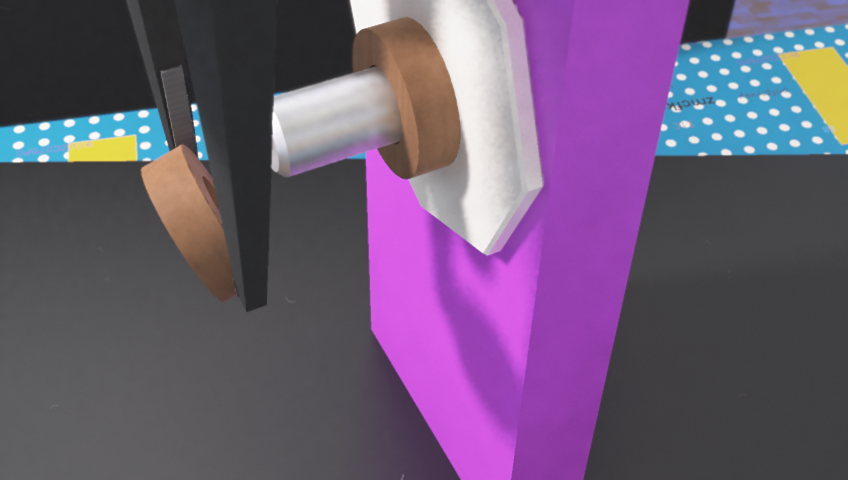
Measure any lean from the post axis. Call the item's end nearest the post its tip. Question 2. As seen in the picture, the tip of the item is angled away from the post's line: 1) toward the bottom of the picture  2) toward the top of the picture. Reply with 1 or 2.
2
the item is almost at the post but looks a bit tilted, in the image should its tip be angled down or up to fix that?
its tip should be angled down.
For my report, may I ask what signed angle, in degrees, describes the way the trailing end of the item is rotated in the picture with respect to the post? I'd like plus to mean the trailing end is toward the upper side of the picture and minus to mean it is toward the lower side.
-13°
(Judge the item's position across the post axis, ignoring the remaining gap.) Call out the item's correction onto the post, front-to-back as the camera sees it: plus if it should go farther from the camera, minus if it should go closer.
-12.2 mm
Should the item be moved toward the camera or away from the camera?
toward the camera
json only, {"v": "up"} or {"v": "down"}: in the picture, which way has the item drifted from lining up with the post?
{"v": "down"}
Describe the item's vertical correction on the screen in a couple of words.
Move it up
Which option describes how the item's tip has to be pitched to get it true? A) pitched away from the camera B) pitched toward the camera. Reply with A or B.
A
